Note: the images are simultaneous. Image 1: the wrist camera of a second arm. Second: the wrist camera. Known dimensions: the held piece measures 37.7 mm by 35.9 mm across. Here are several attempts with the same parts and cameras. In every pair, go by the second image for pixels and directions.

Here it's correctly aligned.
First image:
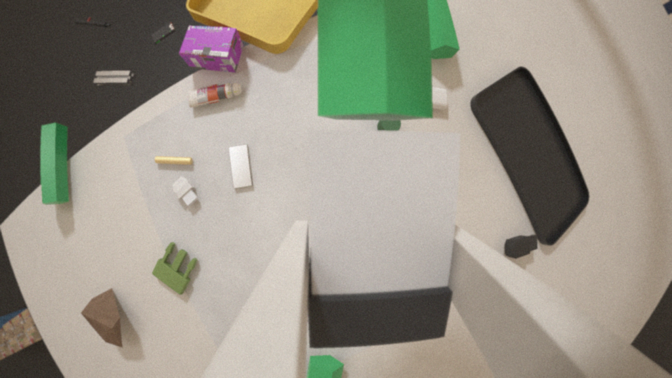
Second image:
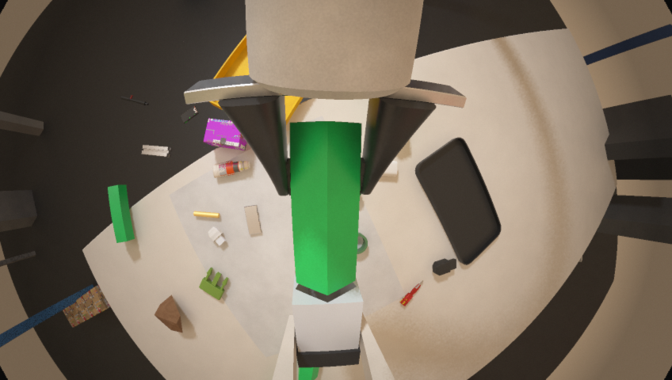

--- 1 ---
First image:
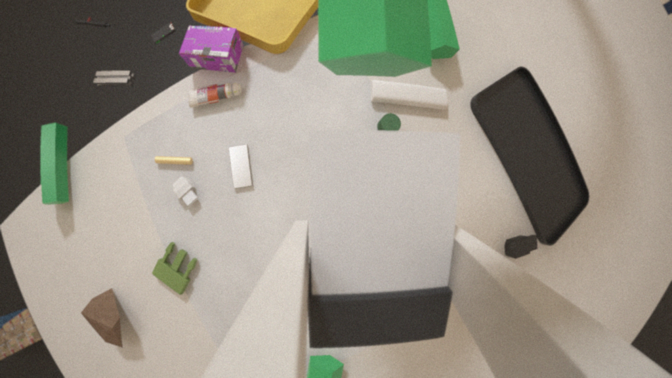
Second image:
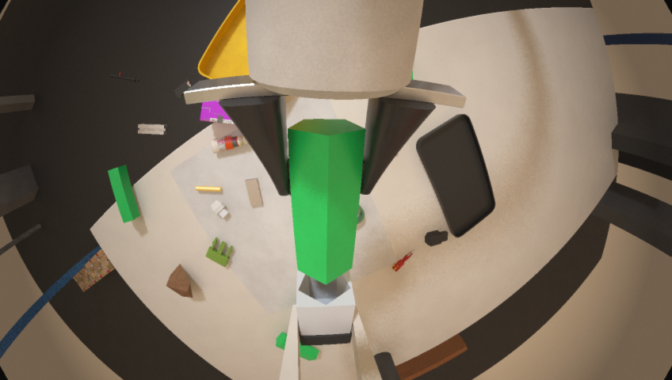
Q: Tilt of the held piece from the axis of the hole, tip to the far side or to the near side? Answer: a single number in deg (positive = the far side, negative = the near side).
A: 0
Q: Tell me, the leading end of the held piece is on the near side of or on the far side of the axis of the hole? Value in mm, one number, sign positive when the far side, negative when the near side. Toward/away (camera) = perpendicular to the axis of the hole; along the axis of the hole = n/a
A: 0.3
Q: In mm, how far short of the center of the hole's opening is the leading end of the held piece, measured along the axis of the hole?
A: 22.6 mm

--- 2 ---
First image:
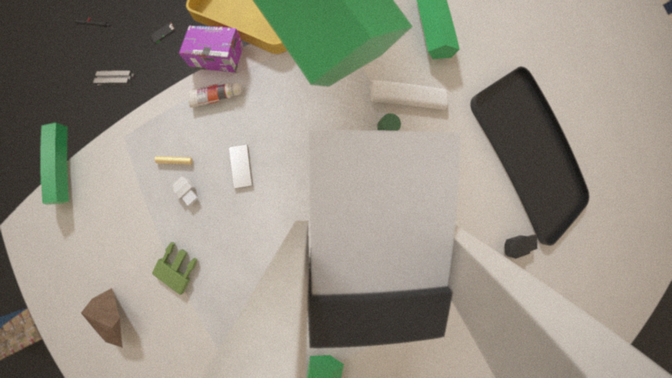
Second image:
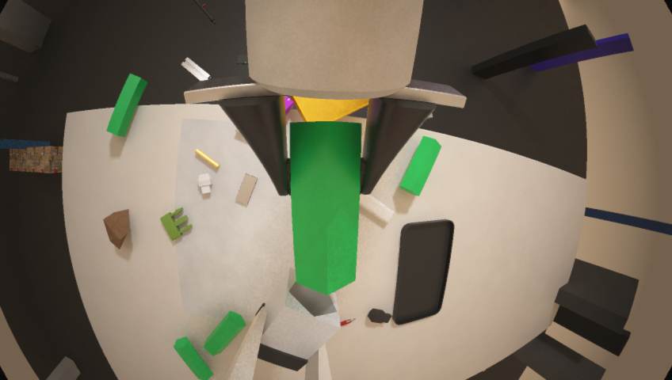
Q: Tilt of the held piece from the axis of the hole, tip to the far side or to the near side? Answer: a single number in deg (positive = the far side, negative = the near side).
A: 13
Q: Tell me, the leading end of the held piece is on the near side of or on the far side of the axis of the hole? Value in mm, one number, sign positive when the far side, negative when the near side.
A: -7.4
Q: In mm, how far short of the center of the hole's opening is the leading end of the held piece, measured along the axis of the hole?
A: 23.7 mm

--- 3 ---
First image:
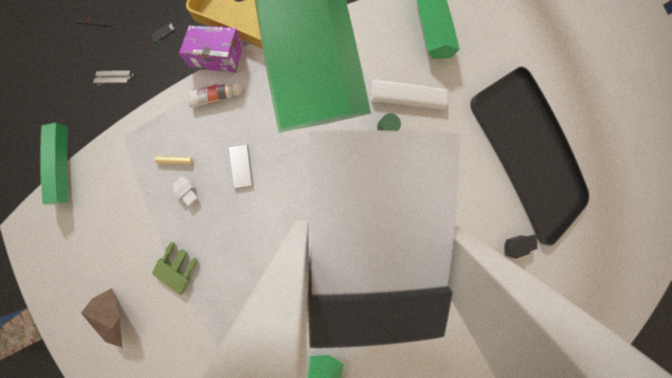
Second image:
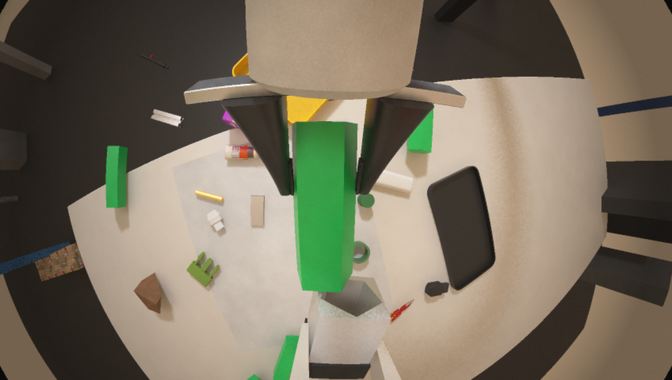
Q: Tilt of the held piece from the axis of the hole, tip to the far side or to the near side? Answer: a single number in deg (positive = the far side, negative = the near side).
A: 2
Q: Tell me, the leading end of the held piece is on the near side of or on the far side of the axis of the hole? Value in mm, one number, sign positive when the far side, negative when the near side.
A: 7.2
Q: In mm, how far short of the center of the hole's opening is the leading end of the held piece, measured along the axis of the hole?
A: 3.6 mm
